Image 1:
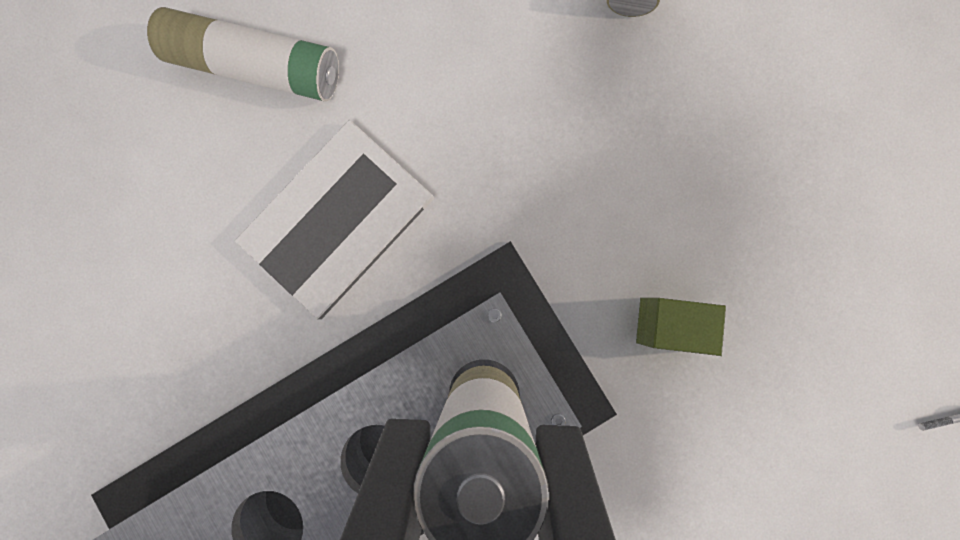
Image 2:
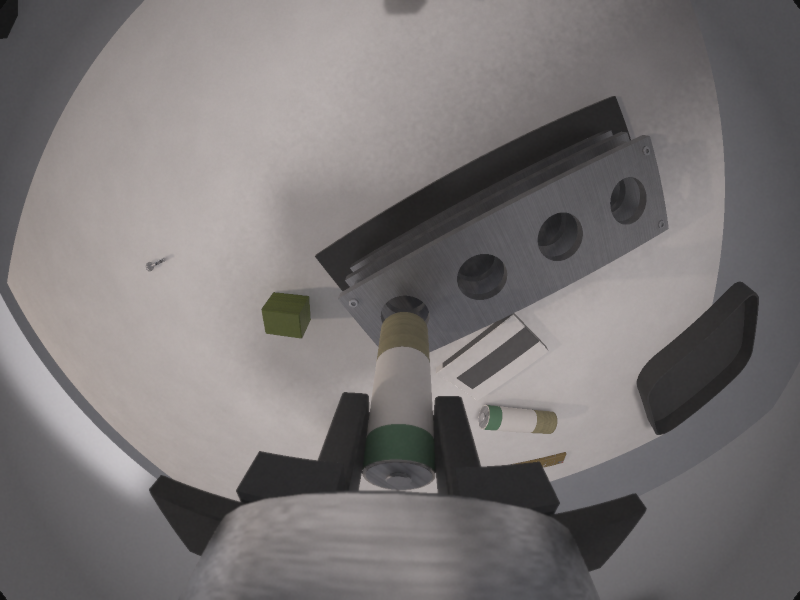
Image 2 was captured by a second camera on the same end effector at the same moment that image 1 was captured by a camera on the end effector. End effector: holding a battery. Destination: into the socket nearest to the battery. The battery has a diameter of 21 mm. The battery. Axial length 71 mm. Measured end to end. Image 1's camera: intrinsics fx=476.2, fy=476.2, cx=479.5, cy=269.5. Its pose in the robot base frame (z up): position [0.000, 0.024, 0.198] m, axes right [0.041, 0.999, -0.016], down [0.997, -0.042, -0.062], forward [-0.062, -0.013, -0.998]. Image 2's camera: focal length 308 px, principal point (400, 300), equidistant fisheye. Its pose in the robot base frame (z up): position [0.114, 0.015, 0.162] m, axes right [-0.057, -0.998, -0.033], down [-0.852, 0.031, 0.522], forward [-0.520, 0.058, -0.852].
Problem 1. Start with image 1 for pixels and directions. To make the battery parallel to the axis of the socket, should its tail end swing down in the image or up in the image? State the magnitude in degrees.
0°

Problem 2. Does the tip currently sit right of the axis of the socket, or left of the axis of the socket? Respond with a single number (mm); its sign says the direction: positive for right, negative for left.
0.1

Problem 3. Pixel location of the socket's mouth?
(484, 395)

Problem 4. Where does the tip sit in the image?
(484, 400)

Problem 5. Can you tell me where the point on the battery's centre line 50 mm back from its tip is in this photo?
(482, 454)

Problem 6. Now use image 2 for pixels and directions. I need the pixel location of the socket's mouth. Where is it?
(405, 316)

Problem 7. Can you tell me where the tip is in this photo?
(404, 330)

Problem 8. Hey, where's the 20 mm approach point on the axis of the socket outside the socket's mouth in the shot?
(404, 343)

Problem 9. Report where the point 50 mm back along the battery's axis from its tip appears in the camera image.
(400, 423)

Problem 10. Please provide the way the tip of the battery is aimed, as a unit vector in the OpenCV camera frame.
[0.03, -0.52, 0.85]

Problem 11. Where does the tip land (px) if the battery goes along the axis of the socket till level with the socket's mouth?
(404, 317)

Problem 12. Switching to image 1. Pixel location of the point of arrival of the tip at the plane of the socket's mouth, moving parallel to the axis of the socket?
(484, 393)
